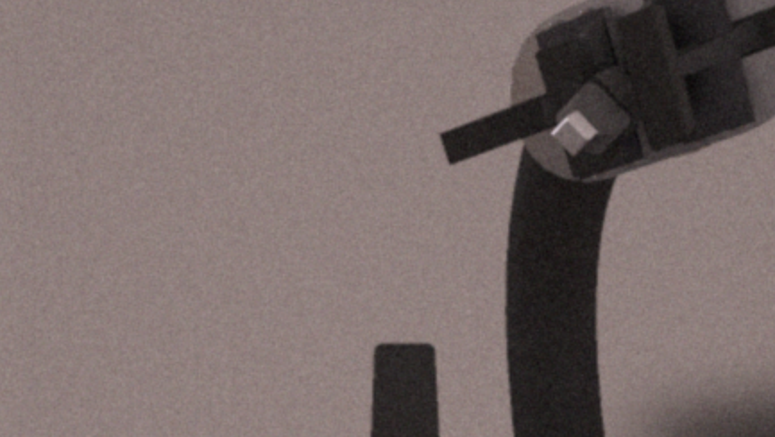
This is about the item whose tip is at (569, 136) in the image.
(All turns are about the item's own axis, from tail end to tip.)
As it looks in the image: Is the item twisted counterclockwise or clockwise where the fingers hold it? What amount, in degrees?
27° counterclockwise
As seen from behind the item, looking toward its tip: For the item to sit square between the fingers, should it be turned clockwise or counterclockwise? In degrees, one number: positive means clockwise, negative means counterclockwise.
-27
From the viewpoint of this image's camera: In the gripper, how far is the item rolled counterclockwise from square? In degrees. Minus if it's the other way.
+27
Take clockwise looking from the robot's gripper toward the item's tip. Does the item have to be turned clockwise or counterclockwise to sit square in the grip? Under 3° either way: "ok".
counterclockwise
